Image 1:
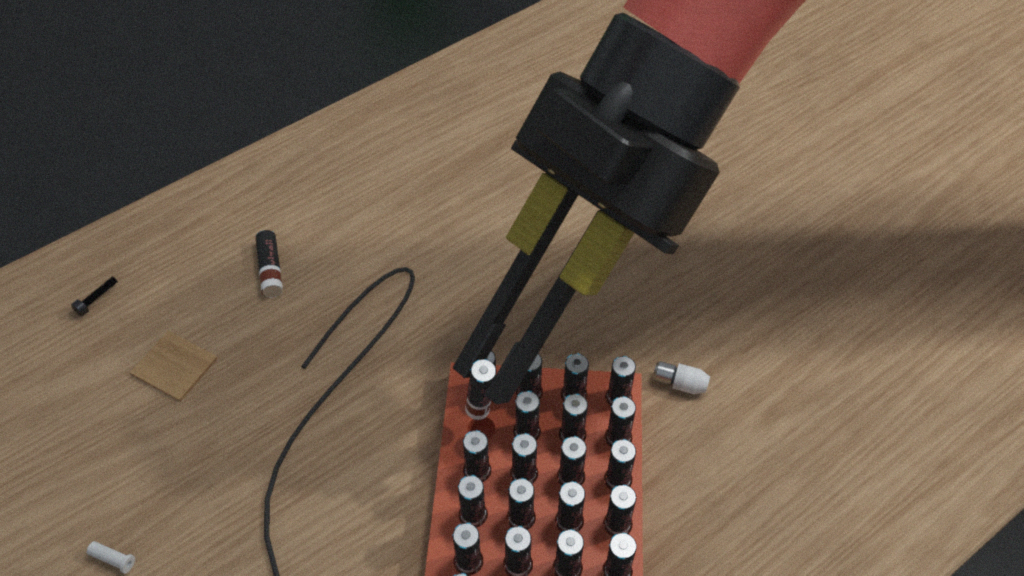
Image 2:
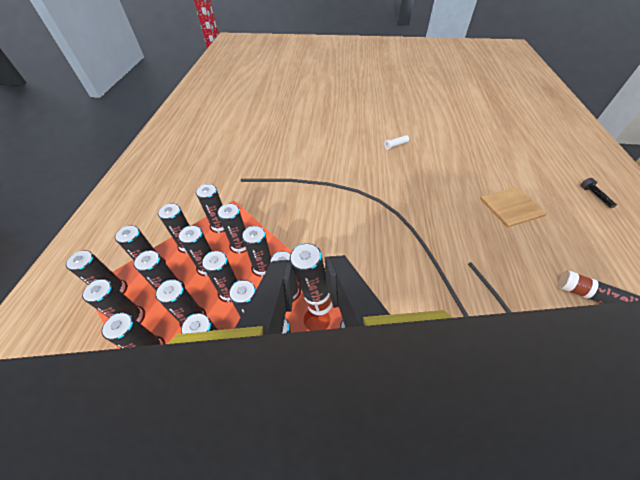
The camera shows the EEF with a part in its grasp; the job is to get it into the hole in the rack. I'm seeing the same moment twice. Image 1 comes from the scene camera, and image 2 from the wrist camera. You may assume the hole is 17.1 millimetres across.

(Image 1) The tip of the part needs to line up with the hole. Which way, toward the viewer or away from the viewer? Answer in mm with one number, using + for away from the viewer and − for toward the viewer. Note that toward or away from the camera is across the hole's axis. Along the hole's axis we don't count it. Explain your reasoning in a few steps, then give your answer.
Image 1: tip at [477, 409], hole at [481, 428]
Image 2: tip at [320, 303], hole at [316, 319]
Let g be the gap along the axis, d the offset away from image 1's camera, and s the offset to the right in image 1
s ≈ -1.7 mm
In image 1 it looks 11.6 mm out along the axis: 0.47 g + 0.88 d = 11.6
In image 2 it looks 8.7 mm out along the axis: 0.39 g - 0.6 d - 0.69 s = 8.7
Solving: g = 21.7 mm, d = 1.6 mm
Final answer: -1.6
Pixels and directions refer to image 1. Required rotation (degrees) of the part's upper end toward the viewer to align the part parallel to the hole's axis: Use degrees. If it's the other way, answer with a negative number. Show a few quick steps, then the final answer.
If it were straight, the part would be seen about 29° from end-on
It's seen about 25° from end-on
Its upper end leans 29 - 25 = 4° toward the viewer, so its tip points away from the viewer
Final answer: -4
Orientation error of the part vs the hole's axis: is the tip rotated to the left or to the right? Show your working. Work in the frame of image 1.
Tip at [477, 409]
50 mm back along its center line: [483, 370]
If it were straight, that would be at [474, 364]
The difference has a component of 8.5 px to the right
At about 1.81 px/mm, that's 8.5 / 1.81 = 4.7 mm
Its upper end leans asin(4.7 / 50) = 5° that way, so its tip points to the left
Final answer: left
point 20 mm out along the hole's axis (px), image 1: [480, 412]
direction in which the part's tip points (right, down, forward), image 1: [-0.10, 0.53, 0.84]
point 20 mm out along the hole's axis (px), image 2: [316, 305]
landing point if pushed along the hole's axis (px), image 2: [320, 318]
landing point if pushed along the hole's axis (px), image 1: [478, 426]
